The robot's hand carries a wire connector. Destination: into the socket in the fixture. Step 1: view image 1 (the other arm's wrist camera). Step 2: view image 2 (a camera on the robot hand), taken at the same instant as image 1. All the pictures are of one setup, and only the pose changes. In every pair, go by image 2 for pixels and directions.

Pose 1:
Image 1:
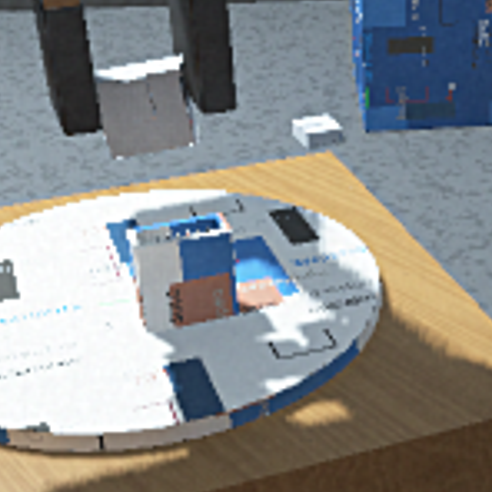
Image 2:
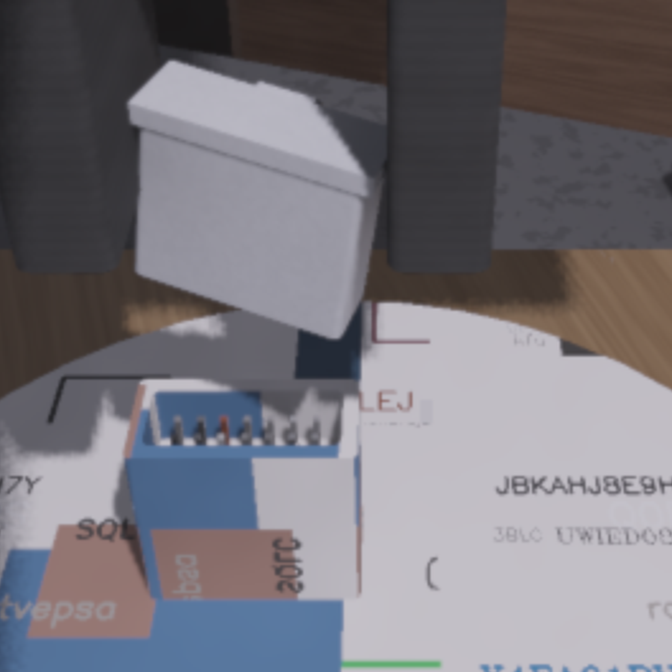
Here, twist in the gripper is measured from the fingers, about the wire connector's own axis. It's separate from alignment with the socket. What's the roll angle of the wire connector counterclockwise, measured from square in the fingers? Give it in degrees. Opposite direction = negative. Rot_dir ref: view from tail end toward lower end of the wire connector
-17.6

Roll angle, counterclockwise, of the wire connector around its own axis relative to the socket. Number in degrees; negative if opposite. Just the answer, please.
-17.6

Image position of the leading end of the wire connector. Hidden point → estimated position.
(249, 284)

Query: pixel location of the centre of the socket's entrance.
(244, 417)

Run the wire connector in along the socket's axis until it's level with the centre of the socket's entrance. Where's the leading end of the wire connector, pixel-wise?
(263, 438)

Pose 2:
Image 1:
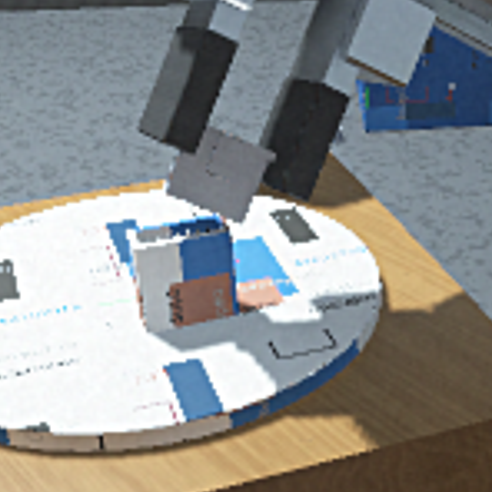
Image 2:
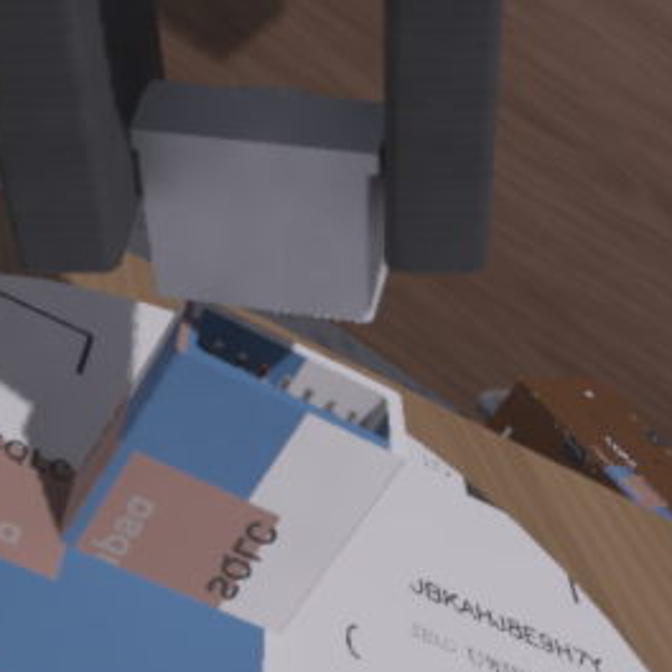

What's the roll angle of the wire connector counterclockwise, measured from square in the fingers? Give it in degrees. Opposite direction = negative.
-10.3

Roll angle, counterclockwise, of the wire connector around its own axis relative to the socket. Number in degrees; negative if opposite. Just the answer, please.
-10.3

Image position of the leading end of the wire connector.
(272, 285)

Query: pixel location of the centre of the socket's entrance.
(296, 373)

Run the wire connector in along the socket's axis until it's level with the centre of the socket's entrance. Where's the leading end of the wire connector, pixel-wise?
(242, 332)

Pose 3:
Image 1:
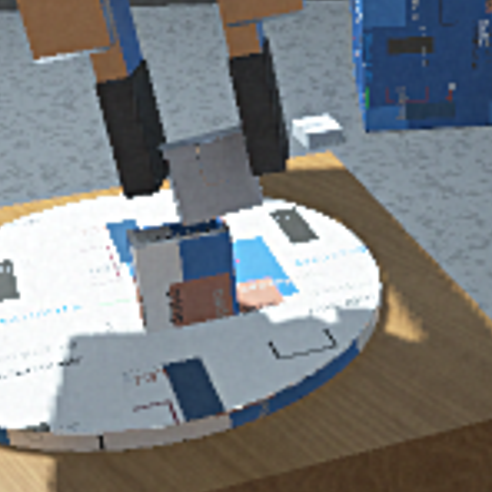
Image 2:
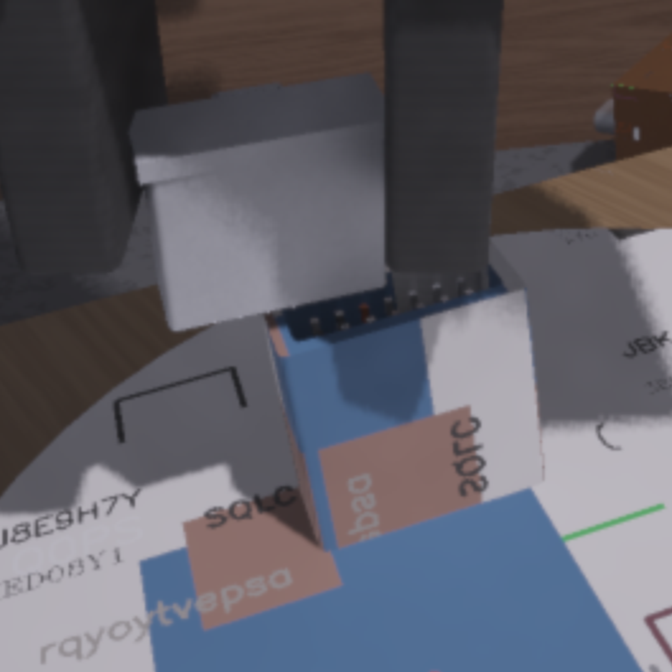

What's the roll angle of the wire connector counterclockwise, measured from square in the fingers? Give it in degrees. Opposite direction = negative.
18.0

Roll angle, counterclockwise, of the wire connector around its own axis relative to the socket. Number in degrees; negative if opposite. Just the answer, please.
0.8

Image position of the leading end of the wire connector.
(272, 285)

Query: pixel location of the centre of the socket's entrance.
(389, 292)

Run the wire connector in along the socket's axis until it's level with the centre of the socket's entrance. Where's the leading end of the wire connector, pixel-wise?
(278, 314)

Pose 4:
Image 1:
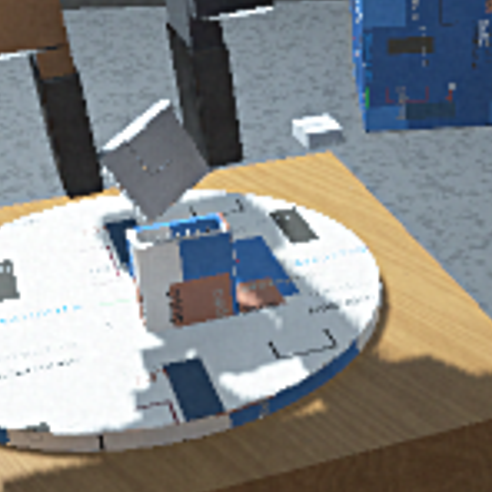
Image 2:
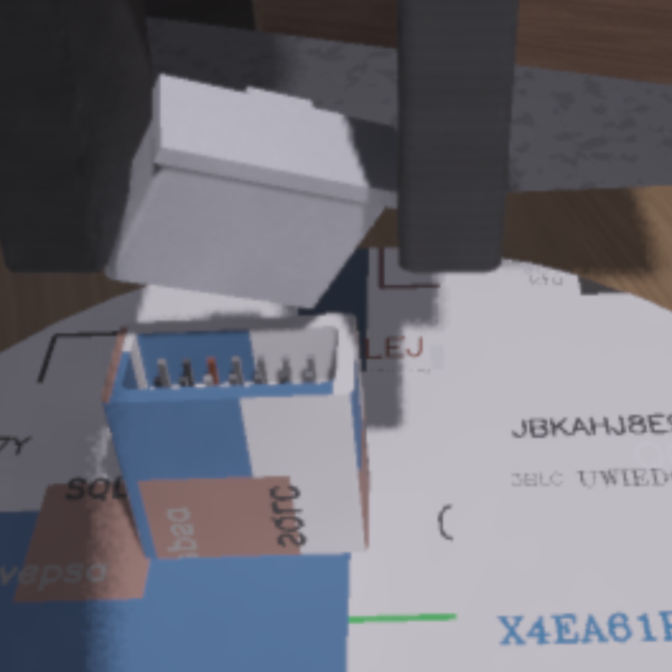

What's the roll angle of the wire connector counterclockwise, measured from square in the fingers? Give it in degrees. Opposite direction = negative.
8.8

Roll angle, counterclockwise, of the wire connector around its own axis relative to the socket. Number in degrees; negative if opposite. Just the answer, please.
11.0

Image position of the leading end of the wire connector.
(211, 263)

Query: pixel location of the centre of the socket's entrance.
(232, 356)

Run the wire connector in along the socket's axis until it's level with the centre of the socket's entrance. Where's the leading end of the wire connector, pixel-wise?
(225, 342)
